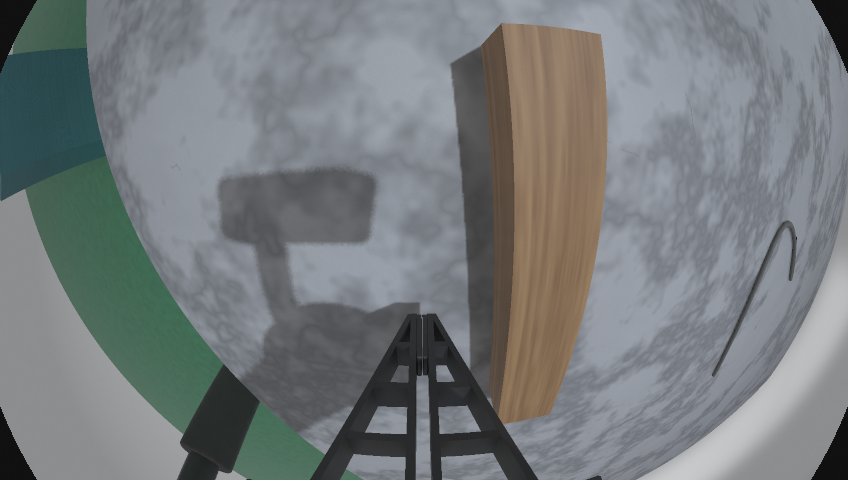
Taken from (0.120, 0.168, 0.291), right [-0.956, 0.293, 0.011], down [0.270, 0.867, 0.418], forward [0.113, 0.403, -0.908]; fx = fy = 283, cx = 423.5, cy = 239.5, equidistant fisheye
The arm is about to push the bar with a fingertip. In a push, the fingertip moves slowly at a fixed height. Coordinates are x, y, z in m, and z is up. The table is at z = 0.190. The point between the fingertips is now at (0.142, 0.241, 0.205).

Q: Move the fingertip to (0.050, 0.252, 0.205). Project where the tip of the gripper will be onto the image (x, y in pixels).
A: (624, 279)

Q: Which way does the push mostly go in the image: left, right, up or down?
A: right

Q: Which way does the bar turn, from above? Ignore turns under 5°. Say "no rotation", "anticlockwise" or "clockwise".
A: anticlockwise
